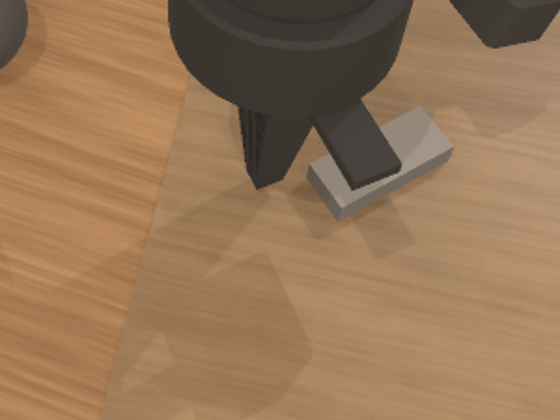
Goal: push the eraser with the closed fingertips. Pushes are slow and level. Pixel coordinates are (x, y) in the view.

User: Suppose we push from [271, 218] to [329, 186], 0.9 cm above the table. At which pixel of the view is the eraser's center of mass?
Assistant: [379, 162]

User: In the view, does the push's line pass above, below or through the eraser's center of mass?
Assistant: Through it

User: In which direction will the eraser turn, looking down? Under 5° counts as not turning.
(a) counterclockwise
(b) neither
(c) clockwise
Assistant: b
